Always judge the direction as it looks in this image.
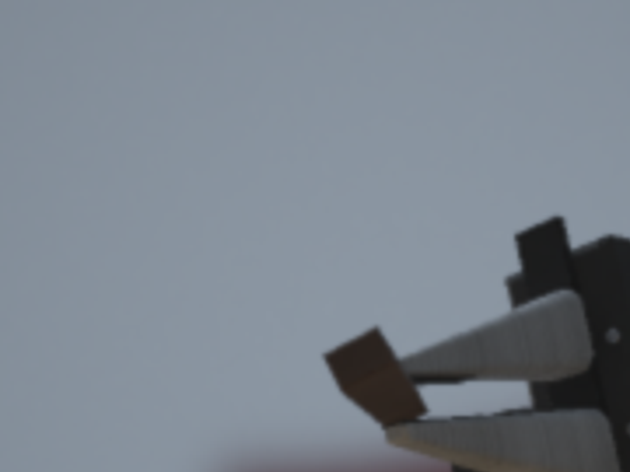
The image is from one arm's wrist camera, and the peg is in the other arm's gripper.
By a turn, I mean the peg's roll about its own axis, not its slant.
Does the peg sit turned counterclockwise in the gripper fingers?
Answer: Yes
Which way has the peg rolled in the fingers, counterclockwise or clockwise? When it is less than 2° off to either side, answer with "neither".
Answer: Counterclockwise
